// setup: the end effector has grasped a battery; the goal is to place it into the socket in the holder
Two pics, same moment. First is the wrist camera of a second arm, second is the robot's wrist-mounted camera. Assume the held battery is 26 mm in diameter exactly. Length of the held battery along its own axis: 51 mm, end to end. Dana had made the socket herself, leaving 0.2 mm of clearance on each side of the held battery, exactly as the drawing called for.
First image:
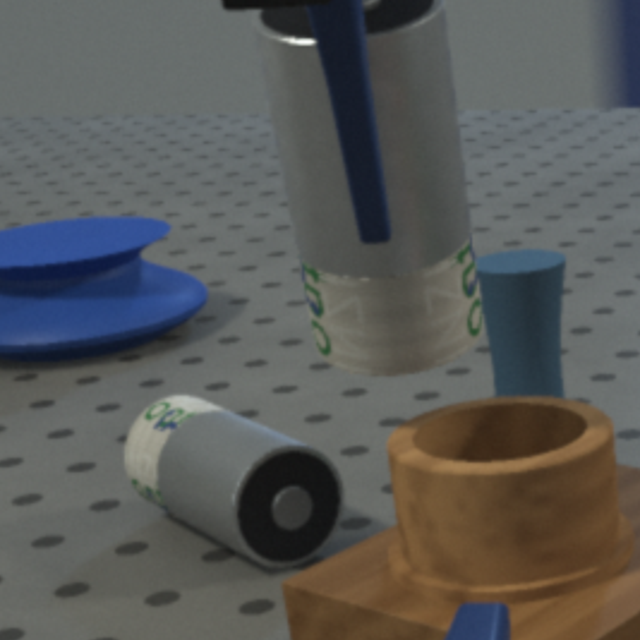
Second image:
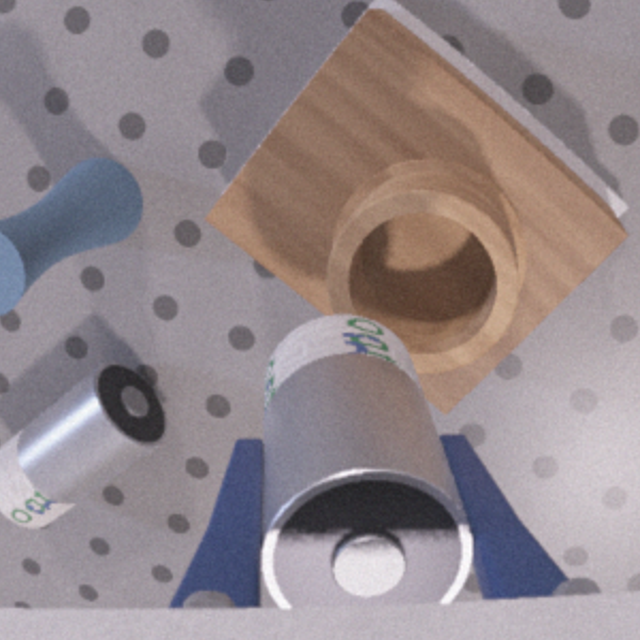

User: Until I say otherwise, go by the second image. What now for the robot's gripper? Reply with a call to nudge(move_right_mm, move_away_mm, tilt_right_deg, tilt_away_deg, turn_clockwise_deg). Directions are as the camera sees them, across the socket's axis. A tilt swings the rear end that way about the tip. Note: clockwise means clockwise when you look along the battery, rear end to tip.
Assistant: nudge(8.3, -17.4, -13, 3, 0)
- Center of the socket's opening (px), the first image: (500,431)
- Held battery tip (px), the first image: (400,334)
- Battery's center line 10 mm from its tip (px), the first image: (390,275)
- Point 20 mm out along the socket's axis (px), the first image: (487,300)
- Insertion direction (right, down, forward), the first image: [0.06, 0.90, 0.44]
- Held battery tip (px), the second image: (340,384)
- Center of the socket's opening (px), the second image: (422,285)
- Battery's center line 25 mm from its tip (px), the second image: (352,458)
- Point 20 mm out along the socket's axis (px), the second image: (413,325)
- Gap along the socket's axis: 1.3 cm
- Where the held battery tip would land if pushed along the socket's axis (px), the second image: (351,356)
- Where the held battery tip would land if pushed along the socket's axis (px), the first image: (409,411)
